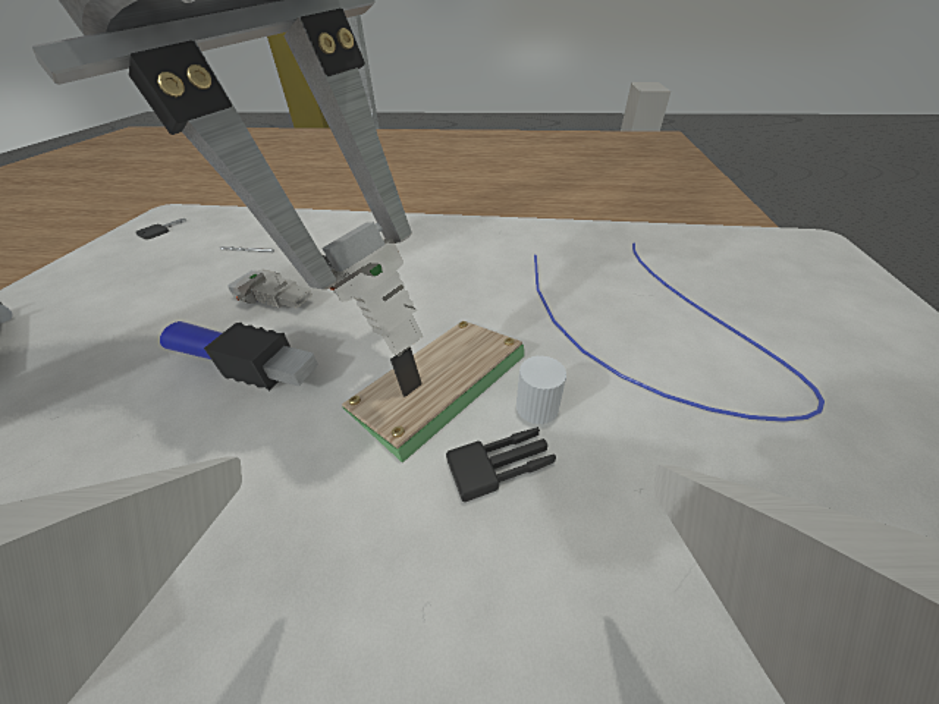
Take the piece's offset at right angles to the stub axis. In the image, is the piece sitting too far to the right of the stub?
Yes
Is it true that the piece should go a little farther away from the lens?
No
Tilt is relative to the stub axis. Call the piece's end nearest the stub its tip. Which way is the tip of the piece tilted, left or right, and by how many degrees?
Right, 9.7 degrees
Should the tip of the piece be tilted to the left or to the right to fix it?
The tip should be tilted to the left.
